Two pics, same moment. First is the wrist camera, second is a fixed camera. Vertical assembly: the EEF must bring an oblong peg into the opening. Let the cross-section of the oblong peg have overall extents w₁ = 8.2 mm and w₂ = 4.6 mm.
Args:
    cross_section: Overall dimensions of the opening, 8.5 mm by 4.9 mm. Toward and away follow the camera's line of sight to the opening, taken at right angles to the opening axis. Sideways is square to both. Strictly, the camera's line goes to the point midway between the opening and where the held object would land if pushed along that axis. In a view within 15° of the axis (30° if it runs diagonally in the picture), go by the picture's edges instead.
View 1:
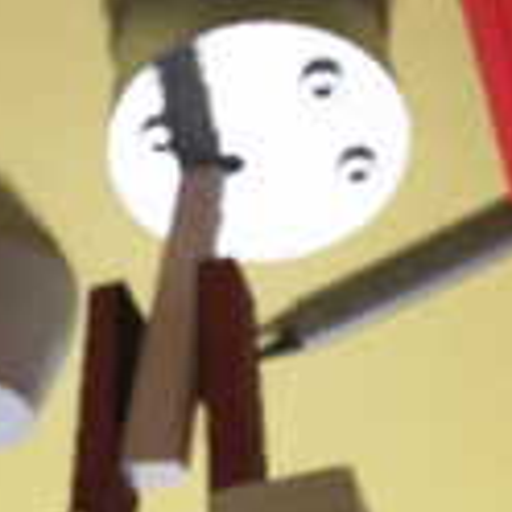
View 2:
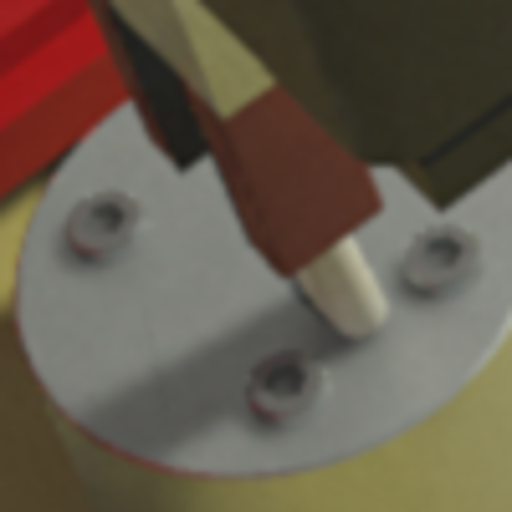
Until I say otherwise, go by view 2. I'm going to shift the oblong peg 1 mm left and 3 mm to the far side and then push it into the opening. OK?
Not yet. Swing the oblong peg's back end 4 deg right and 7 deg to the far side, pivoting on its leading end. Twist it 4 deg counterclockwise, as seen from its back end. Then make that move, and guide it straight in.
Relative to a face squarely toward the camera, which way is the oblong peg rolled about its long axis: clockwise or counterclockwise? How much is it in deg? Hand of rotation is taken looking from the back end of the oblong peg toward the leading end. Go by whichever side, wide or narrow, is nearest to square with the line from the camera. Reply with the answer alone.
counterclockwise, 12 deg
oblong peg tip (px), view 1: (201, 180)
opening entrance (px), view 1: (220, 168)
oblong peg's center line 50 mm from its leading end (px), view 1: (159, 433)
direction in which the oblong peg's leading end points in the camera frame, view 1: [0.11, -0.50, 0.86]
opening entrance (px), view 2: (328, 288)
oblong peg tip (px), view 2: (347, 298)
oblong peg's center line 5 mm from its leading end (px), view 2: (333, 272)
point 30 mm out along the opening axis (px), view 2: (252, 86)
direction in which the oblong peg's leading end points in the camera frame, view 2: [0.09, 0.54, 0.84]
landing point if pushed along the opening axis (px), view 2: (351, 308)
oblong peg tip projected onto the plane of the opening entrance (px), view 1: (201, 173)
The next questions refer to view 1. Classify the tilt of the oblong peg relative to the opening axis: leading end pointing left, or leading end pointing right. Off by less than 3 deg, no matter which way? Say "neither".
right
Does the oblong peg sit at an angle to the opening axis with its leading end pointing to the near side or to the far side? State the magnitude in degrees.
far side, 4 deg
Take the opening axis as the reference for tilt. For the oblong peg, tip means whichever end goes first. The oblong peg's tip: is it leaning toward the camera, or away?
away
